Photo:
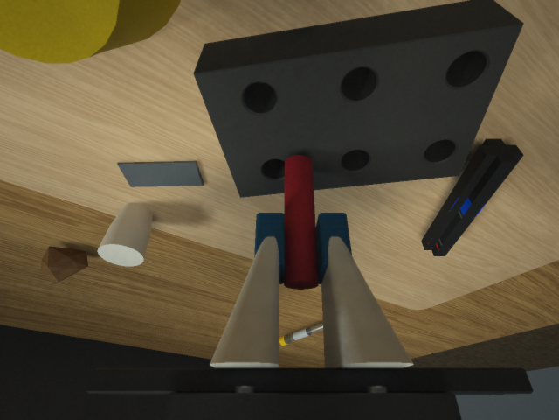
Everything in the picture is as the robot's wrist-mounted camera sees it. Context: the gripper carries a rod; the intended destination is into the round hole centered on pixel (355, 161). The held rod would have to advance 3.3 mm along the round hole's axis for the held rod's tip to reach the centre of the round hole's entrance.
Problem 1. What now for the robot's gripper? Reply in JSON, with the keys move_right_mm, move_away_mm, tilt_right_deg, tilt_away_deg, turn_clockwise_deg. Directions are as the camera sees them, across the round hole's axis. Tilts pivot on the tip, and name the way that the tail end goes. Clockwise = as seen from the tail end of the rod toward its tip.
{"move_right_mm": 25.2, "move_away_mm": 7.4, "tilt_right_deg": 3, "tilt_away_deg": -11, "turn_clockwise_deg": 0}
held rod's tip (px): (298, 163)
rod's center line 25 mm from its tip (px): (299, 213)
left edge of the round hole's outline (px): (341, 163)
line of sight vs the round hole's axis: 43°
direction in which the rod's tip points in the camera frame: [0.01, -0.89, 0.46]
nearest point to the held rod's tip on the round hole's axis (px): (356, 166)
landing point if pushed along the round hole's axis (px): (298, 158)
